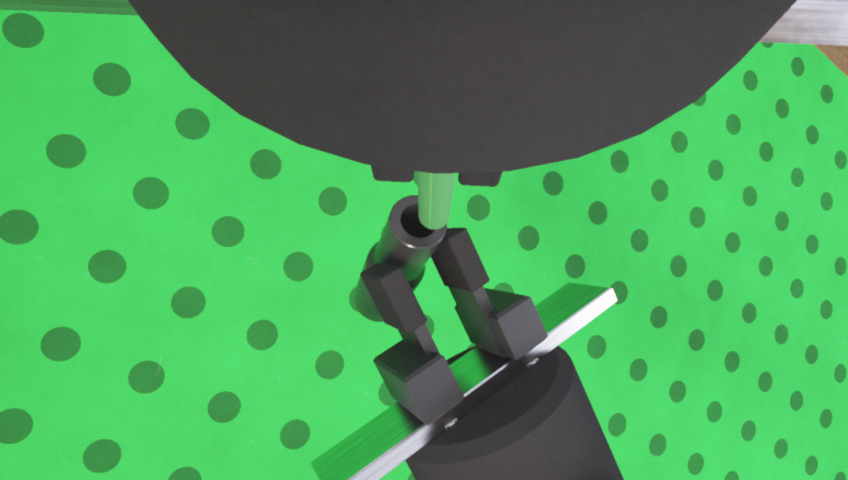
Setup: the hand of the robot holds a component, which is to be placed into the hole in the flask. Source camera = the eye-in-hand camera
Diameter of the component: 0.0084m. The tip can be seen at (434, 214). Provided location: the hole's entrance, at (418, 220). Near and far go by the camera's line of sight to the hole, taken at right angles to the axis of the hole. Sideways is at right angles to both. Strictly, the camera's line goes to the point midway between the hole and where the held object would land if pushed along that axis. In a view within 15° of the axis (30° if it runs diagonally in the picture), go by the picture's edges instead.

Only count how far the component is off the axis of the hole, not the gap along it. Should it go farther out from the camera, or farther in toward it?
Farther out from the camera, 1 mm.
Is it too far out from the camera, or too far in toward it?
Too far in toward the camera, 1 mm.
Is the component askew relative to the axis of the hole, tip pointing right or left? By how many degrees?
9 deg right
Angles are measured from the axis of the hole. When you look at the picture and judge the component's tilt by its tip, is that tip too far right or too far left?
The tip is too far right.
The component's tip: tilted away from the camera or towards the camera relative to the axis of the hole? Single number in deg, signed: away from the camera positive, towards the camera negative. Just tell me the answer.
11
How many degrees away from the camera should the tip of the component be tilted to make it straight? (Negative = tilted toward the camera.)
-11°
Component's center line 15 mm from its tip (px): (435, 194)
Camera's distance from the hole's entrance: 15.2 cm
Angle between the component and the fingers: 0 deg
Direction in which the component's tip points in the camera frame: [0.01, 0.30, 0.95]
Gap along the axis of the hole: 10 mm
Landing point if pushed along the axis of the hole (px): (426, 228)
